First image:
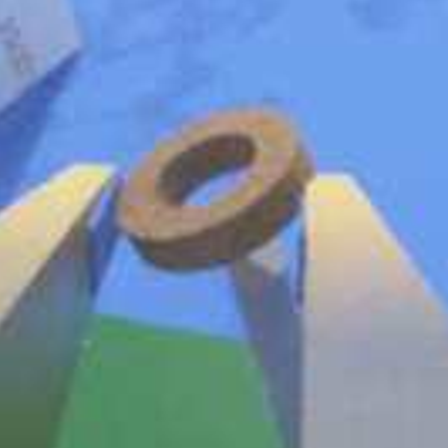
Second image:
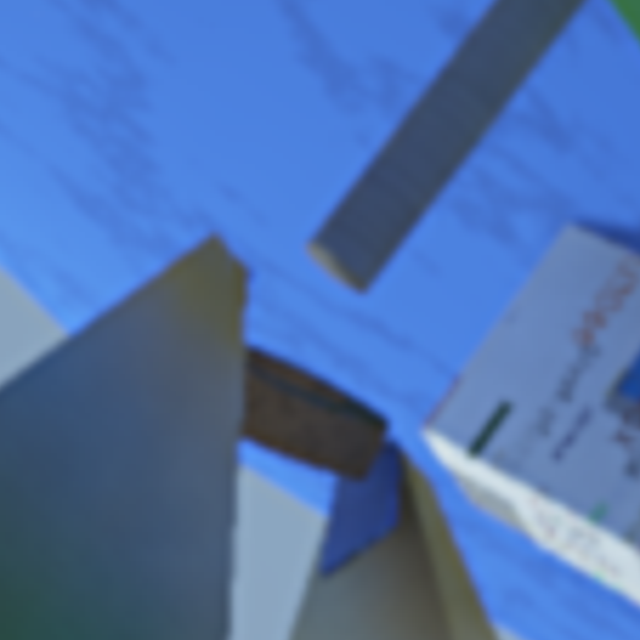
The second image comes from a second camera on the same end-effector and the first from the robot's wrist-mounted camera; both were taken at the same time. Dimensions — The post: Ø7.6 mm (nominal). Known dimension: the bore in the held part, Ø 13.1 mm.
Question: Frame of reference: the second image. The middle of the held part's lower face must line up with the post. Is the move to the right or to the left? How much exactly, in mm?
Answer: 1.8 mm left

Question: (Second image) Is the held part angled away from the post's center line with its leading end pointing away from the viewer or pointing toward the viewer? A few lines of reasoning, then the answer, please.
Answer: If it were straight, the held part would be seen about 80° from end-on
It's seen about 97° from end-on
Its back end leans 97 - 80 = 17° away from the viewer, so its leading end points toward the viewer
Final answer: toward

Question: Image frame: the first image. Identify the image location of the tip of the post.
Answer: [255, 260]

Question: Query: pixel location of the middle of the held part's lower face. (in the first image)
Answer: [224, 206]

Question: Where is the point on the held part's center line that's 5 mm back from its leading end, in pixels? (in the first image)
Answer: [206, 173]

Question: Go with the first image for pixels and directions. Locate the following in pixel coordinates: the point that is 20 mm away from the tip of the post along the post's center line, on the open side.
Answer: [226, 154]

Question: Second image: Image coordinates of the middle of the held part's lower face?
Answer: [282, 371]

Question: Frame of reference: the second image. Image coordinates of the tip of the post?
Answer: [335, 269]

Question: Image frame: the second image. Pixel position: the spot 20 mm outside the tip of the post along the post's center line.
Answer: [209, 436]

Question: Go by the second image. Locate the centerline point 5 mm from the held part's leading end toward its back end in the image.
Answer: [260, 418]

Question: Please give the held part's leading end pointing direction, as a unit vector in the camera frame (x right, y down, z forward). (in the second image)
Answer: [0.43, -0.89, -0.11]

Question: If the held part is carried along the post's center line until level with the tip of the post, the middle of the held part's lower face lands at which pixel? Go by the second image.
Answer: [350, 282]

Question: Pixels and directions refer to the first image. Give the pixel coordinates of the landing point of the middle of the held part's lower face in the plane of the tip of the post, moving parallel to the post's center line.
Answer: [240, 261]
